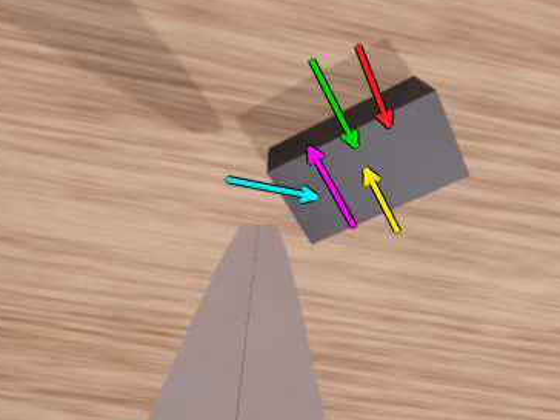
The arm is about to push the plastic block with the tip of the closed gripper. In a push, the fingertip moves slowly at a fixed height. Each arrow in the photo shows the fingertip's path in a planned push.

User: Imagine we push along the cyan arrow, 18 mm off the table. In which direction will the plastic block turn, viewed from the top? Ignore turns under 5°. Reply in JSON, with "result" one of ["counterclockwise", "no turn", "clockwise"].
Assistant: {"result": "counterclockwise"}

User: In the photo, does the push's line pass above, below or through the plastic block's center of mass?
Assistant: Below it

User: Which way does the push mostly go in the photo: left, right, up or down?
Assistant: right

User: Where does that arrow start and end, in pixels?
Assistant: From (228, 179) to (315, 196)
